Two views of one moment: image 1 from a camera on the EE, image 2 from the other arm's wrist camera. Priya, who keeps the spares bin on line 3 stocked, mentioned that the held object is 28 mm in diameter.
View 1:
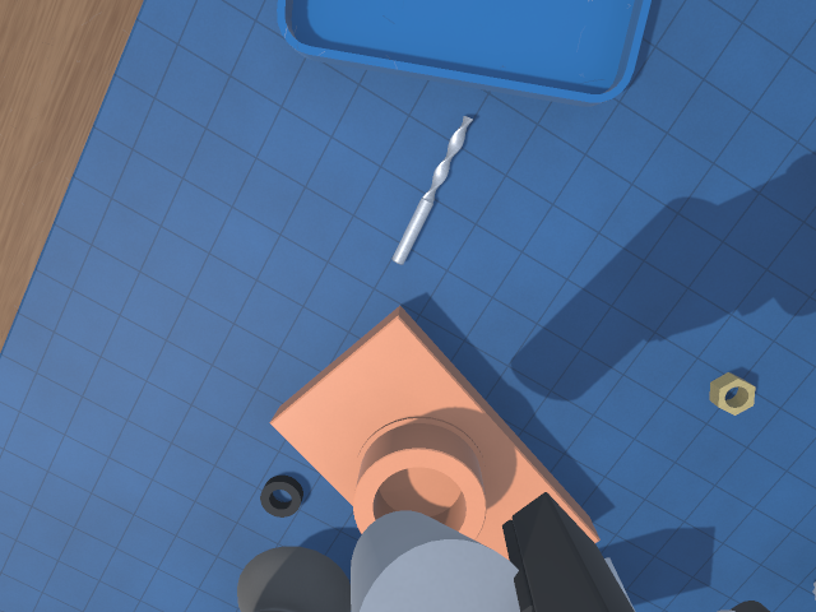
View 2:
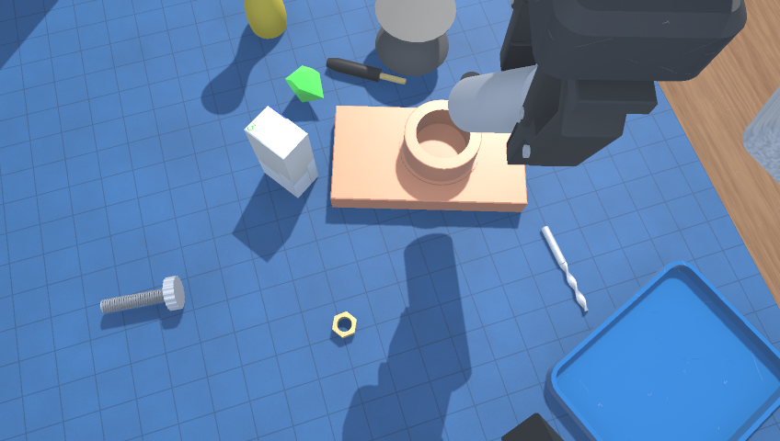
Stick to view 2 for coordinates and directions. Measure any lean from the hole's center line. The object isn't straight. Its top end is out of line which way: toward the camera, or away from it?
toward

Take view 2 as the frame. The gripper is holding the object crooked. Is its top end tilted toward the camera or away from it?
toward

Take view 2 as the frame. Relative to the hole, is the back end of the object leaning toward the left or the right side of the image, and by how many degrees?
Toward the right side, 25 degrees

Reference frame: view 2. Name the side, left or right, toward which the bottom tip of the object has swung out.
left

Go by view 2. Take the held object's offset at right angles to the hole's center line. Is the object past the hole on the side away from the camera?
No

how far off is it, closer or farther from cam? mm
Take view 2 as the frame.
closer, 2 mm

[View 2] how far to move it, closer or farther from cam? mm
farther, 2 mm

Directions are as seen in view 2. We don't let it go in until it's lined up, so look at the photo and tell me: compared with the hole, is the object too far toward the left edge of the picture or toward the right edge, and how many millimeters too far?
Toward the right edge, 11 mm

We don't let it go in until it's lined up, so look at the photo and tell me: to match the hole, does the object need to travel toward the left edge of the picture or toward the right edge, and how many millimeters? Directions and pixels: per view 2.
Toward the left edge, 11 mm
